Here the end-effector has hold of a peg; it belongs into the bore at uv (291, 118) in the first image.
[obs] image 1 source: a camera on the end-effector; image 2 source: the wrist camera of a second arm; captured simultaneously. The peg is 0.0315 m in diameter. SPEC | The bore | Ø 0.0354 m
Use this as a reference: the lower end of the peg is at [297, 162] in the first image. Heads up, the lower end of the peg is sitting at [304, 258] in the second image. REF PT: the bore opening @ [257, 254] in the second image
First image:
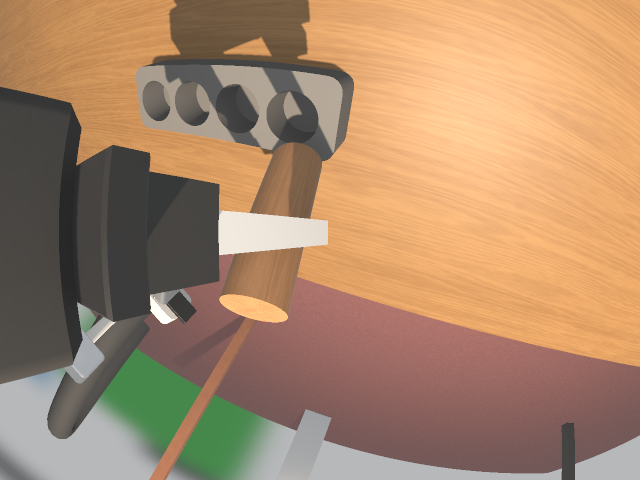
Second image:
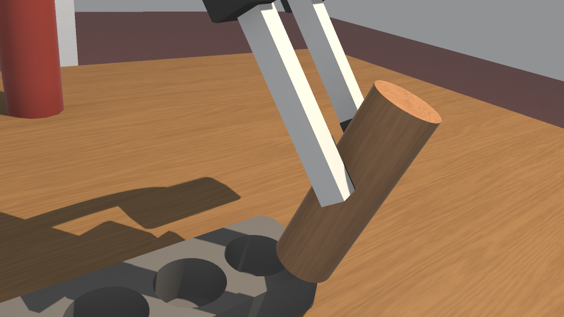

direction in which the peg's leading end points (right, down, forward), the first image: [0.16, -0.82, 0.55]
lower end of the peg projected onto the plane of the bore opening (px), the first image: [303, 156]

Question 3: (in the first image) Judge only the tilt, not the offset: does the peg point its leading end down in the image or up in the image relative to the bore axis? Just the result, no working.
up

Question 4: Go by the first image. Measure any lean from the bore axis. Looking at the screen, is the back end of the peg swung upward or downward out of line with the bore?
downward
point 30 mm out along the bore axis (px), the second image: [262, 207]
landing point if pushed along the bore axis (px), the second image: [301, 273]
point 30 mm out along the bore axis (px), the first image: [268, 132]

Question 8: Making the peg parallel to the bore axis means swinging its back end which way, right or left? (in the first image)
left

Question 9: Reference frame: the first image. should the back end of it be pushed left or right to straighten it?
left

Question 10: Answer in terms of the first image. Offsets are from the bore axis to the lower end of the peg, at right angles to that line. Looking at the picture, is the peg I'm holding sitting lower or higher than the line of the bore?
lower

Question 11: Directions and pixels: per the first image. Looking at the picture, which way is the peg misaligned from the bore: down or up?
Down
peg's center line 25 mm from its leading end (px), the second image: [327, 223]

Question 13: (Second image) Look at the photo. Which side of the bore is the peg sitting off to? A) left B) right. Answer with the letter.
B

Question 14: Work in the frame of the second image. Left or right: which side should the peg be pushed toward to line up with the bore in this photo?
left

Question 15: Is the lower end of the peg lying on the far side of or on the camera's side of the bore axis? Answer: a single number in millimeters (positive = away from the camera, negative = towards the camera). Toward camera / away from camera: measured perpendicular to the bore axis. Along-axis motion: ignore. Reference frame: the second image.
-10.4
